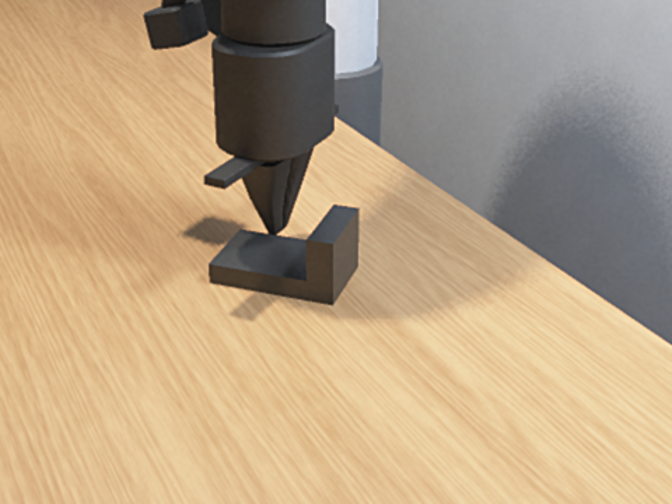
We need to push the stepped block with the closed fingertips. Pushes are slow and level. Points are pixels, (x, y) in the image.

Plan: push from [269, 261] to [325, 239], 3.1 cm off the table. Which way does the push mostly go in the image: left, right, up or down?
right

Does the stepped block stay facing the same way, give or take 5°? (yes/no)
no
